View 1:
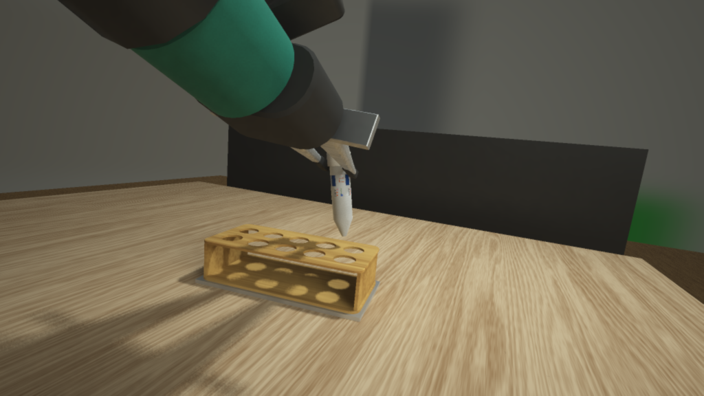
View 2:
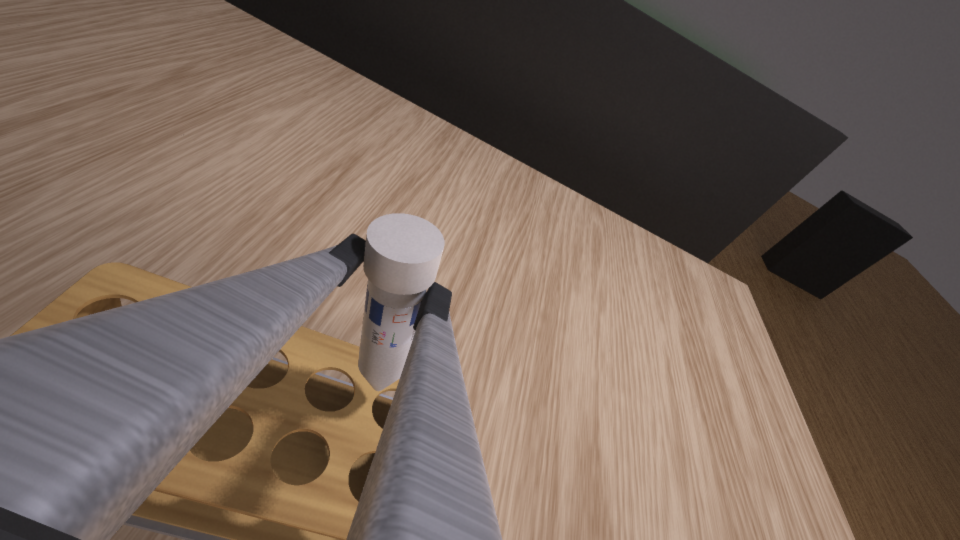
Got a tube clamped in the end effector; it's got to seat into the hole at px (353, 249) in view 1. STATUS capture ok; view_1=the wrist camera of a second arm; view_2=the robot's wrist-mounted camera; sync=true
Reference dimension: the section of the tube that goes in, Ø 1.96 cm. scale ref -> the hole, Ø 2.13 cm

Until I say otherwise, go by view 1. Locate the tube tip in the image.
(344, 235)
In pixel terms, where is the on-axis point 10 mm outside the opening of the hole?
(354, 240)
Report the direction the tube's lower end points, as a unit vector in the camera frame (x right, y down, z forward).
[0.06, 0.99, 0.12]
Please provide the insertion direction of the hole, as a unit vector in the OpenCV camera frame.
[-0.09, 0.98, 0.17]
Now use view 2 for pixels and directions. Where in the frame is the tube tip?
(378, 386)
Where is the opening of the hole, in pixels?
(395, 410)
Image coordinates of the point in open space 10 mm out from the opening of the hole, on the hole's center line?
(401, 399)
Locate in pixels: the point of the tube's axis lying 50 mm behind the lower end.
(392, 310)
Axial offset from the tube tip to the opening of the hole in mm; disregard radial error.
12.4 mm
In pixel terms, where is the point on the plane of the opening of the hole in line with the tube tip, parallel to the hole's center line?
(371, 399)
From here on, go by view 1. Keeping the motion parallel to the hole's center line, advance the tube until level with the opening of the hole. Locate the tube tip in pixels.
(343, 247)
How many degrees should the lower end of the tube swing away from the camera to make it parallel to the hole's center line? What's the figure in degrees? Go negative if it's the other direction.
3
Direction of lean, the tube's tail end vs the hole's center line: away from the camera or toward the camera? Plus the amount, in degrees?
Away, 3°
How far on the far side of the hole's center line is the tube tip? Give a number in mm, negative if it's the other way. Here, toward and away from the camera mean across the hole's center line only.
4.3
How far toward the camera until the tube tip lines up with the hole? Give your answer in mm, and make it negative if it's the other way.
4.3
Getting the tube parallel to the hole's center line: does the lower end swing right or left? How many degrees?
Left, 9°
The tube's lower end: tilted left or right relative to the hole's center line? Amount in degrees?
Right, 9°
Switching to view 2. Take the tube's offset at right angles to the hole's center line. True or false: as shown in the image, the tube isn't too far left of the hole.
False
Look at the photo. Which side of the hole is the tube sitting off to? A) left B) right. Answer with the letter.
A
